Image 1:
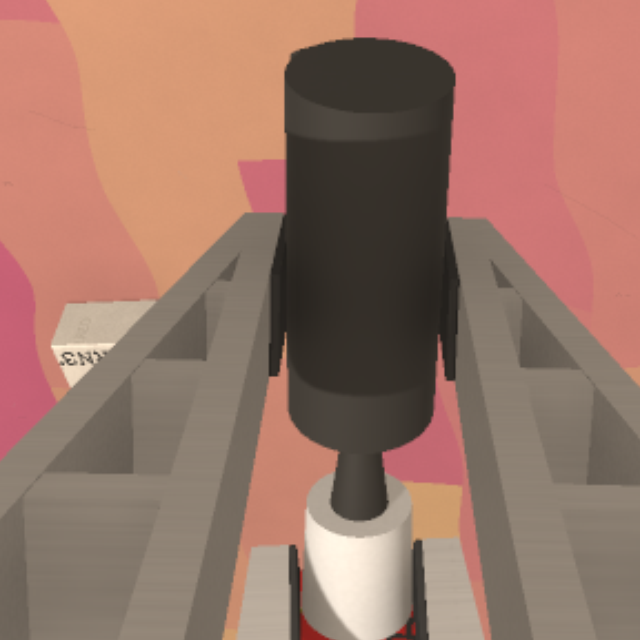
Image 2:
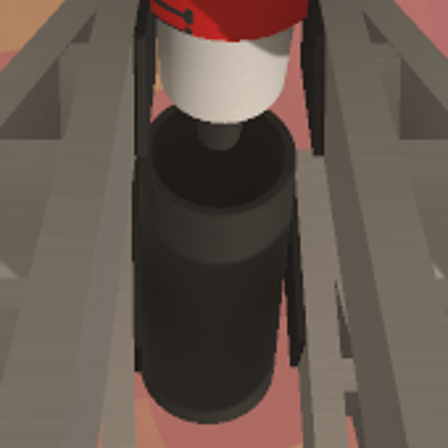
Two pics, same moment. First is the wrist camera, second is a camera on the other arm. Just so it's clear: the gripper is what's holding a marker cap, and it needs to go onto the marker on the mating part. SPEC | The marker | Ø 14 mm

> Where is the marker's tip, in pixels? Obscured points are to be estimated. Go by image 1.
(360, 429)

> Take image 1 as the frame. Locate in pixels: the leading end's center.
(360, 406)

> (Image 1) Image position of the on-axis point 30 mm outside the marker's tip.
(366, 202)

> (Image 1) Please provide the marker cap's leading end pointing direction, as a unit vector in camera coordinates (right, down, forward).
[-0.03, 0.85, 0.53]

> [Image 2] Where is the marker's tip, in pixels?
(218, 134)

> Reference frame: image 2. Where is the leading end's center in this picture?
(218, 152)

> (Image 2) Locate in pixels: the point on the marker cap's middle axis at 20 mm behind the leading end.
(212, 259)

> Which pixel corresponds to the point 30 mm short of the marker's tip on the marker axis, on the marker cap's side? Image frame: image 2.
(210, 280)

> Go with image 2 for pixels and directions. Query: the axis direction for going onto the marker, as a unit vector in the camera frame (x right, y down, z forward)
[0.04, -0.68, -0.74]

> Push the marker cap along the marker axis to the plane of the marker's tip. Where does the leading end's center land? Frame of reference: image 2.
(219, 134)

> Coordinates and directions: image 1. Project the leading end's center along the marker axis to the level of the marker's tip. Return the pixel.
(360, 429)

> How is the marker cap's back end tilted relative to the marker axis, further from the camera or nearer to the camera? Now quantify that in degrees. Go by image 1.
3 degrees nearer

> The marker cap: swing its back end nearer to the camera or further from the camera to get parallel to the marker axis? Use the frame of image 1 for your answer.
Further
